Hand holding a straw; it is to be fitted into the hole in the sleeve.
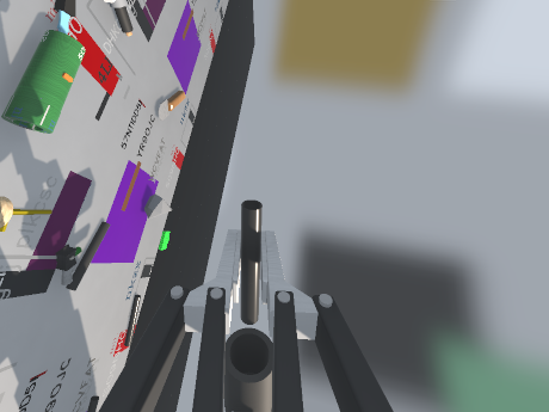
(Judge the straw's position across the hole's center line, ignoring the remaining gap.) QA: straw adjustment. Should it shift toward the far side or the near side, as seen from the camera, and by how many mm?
Near side, 16.0 mm
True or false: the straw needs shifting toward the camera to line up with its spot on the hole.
True
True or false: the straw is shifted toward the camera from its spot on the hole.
False
